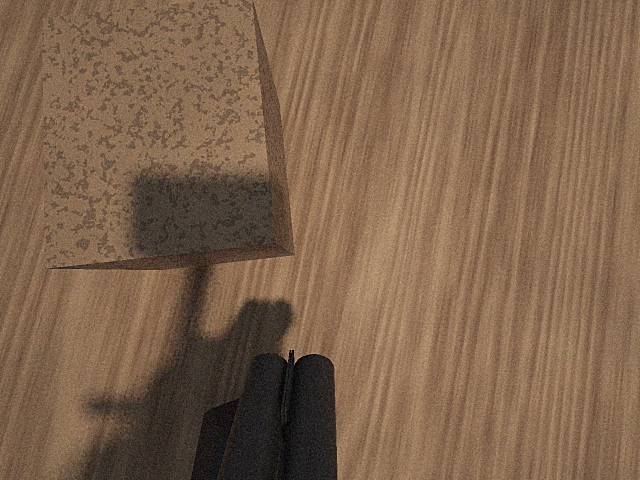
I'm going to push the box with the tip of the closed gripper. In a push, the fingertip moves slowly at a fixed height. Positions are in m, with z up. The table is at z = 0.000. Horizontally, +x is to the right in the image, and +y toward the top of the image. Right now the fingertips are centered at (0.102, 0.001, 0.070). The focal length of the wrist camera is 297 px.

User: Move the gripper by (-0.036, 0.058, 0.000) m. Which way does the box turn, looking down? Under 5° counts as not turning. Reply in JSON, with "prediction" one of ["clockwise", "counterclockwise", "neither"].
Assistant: {"prediction": "neither"}

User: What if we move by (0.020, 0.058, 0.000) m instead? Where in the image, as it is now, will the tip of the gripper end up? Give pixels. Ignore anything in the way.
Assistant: (347, 207)

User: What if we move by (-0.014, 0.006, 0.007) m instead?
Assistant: (247, 355)

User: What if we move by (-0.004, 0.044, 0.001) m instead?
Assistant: (281, 242)

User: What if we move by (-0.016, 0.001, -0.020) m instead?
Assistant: (258, 350)

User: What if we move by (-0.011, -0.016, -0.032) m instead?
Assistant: (275, 381)

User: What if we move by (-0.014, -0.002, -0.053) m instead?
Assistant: (276, 339)
